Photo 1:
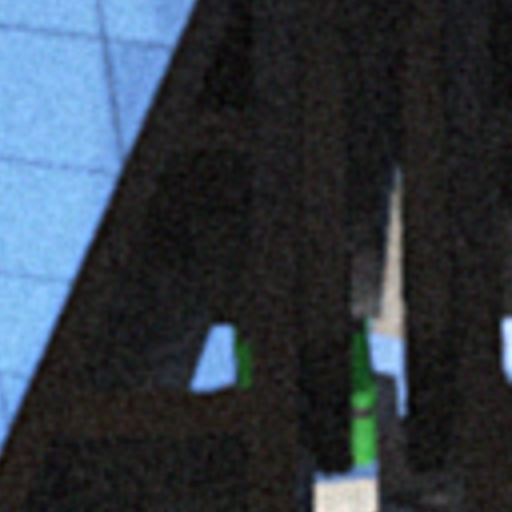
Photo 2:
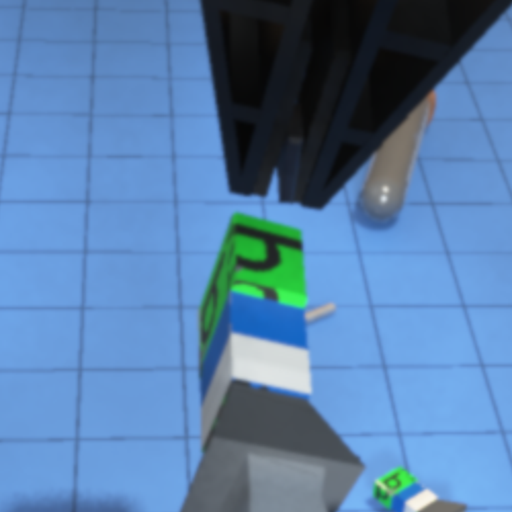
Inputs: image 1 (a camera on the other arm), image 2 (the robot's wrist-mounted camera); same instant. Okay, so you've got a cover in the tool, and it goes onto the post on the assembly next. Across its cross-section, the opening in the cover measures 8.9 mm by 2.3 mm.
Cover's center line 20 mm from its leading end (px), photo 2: (253, 414)
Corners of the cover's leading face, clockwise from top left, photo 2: (233, 208), (303, 227), (260, 327), (196, 312)
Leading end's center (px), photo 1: (296, 281)

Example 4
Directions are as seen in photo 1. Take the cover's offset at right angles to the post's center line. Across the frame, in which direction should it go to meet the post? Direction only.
right

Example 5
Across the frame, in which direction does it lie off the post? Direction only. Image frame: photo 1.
left
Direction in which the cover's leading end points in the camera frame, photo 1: [0.02, -0.52, -0.85]
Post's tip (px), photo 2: (290, 174)
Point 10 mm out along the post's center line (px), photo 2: (295, 236)
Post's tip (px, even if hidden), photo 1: (372, 248)
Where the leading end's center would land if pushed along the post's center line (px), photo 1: (289, 174)
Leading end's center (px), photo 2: (247, 271)

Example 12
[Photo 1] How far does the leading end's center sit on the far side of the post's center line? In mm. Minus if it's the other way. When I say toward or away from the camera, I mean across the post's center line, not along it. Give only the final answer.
+4.6

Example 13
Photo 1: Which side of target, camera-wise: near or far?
Far.

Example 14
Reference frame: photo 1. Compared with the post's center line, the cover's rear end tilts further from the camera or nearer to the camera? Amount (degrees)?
0.2° further
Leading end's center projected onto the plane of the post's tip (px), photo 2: (244, 201)

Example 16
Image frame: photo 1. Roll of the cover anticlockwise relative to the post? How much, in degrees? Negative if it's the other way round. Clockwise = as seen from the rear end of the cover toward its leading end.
-11.6

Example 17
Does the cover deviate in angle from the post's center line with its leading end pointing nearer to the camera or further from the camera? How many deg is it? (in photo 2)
0.2° nearer
